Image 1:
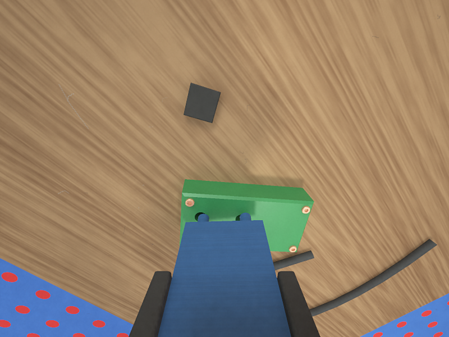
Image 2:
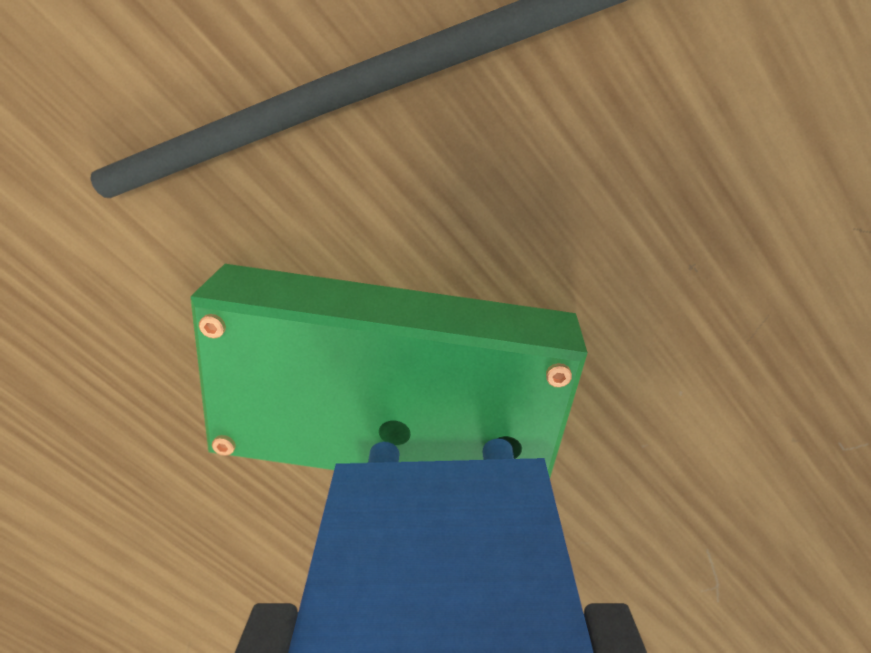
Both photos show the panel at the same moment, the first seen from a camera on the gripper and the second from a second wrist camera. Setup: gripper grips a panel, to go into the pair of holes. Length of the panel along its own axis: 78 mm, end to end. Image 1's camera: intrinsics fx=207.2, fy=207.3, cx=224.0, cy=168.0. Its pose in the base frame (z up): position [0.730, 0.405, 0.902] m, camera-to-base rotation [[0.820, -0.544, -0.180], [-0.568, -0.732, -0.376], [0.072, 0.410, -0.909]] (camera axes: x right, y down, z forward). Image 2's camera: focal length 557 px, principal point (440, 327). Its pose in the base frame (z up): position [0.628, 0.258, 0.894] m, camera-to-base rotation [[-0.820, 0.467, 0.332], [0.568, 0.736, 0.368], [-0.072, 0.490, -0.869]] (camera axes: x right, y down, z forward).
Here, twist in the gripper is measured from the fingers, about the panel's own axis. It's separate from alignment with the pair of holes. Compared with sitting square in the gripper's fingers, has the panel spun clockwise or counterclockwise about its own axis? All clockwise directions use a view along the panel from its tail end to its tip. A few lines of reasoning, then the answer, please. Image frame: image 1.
Across its tip, its midline runs from (198, 217) to (250, 216)
Square in the fingers, that would run from (198, 217) to (250, 217)
So it's rolled about 2° counterclockwise
So: counterclockwise

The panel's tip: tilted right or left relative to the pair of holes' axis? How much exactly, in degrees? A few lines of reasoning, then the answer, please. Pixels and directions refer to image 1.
Tip at (224, 217)
50 mm back along its center line: (224, 290)
If it were straight, that would be at (232, 287)
The difference has a component of 8.5 px left
At about 2.24 px/mm, that's 8.5 / 2.24 = 3.8 mm
Its tail end leans asin(3.8 / 50) = 4° that way, so its tip points right
So: right, 4°

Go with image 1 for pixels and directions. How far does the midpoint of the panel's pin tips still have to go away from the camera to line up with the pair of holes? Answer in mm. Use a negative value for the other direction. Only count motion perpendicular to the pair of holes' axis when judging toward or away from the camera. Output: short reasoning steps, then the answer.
Image 1: tip at (224, 217), pair of holes at (221, 218)
Image 2: tip at (440, 450), pair of holes at (450, 440)
Let g be the gap along the axis, d the offset away from image 1's camera, and s the offset to the right in image 1
s ≈ 2.3 mm
In image 1 it looks -0.6 mm out along the axis: 0.61 g + 0.79 d - 0.01 s = -0.6
In image 2 it looks 2.5 mm out along the axis: 0.66 g - 0.75 d + 0.1 s = 2.5
Solving: g = 1.4 mm, d = -1.8 mm
So: +1.8

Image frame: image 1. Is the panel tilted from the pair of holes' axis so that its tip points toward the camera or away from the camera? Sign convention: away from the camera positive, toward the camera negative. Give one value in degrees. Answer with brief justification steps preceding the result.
If it were straight, the panel would be seen about 38° from end-on
It's seen about 40° from end-on
Its tail end leans 40 - 38 = 2° away from the camera, so its tip points toward the camera
So: -2

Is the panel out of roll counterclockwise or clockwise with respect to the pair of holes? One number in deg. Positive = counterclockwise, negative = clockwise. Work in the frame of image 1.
+9

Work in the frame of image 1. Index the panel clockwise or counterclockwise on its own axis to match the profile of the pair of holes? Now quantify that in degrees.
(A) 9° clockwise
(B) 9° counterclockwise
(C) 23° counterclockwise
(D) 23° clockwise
A
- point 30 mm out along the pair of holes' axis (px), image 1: (224, 253)
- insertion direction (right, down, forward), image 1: [-0.07, -0.41, 0.91]
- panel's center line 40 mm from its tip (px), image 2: (440, 594)
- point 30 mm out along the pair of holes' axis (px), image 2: (441, 541)
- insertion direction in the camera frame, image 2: [0.07, -0.49, 0.87]
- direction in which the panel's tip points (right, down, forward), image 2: [0.00, -0.45, 0.89]
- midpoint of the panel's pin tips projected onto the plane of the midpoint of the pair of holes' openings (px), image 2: (441, 446)
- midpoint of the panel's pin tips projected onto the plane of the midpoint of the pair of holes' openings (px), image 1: (224, 215)

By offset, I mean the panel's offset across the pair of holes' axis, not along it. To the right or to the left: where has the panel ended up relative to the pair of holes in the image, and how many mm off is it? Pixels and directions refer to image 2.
To the left, 2.0 mm

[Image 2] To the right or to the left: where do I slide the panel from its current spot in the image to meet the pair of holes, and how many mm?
To the right, 2.0 mm

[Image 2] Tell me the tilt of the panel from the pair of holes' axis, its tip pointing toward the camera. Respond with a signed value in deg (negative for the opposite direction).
-3

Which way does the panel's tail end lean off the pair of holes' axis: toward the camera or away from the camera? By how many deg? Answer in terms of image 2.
toward, 3°

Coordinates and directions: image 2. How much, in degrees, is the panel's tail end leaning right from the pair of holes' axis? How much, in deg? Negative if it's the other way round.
+4

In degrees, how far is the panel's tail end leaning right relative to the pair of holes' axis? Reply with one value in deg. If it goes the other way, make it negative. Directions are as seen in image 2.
+4
